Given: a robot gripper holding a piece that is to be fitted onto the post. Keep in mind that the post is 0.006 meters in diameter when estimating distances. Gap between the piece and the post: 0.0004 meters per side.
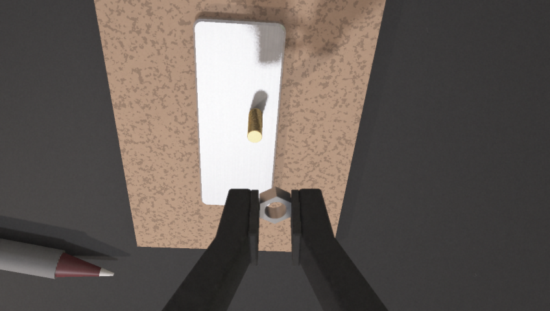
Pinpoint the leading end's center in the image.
(274, 199)
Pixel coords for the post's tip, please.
(254, 136)
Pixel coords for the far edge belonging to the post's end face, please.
(254, 143)
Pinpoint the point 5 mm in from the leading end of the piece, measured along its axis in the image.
(275, 210)
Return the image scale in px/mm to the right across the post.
2.6
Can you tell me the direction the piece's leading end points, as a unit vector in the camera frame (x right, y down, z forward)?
[-0.09, -0.57, 0.81]
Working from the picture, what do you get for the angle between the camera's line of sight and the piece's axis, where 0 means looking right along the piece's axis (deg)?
41.3°
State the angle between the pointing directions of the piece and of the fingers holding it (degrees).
5.1°
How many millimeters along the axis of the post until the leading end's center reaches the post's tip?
37.2 mm
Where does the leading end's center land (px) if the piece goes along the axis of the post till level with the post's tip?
(272, 134)
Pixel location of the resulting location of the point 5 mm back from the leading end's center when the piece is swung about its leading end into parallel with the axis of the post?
(274, 210)
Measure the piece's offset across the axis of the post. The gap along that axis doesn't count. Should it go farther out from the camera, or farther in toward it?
Farther out from the camera, 1.3 mm.
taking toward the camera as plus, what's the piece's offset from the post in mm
+1.3 mm
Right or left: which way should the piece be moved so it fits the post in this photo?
left
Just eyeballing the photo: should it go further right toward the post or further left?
It should go further left.
